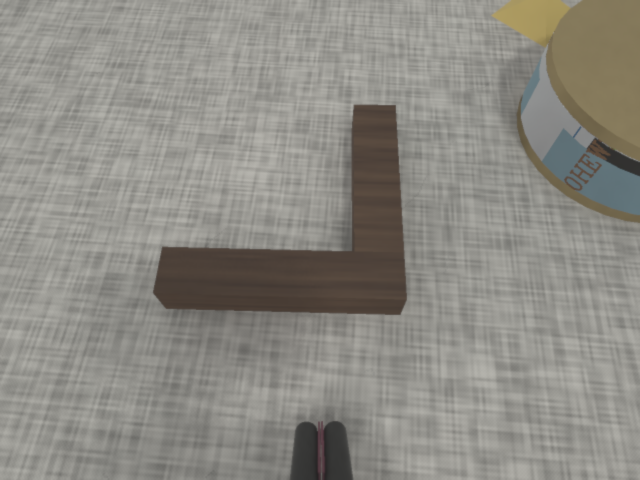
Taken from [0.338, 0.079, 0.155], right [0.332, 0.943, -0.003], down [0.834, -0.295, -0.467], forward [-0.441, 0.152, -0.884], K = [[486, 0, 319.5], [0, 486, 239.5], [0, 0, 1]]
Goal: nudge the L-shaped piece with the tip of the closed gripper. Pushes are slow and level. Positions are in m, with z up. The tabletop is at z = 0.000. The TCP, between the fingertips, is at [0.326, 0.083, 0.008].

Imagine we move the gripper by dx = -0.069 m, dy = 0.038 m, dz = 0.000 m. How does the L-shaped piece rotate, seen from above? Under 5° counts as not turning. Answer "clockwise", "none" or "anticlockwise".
anticlockwise

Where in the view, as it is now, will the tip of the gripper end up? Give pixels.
[356, 208]

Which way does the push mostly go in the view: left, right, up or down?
up

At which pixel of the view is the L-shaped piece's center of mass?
[326, 235]
